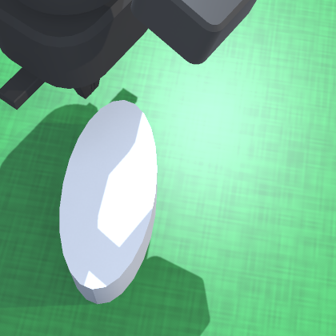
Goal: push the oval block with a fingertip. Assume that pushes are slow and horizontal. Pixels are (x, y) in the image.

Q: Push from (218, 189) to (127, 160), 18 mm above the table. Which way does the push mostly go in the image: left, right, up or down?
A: left

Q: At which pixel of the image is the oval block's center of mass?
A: (111, 199)

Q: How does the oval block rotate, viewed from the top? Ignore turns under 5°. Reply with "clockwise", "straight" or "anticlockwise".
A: anticlockwise
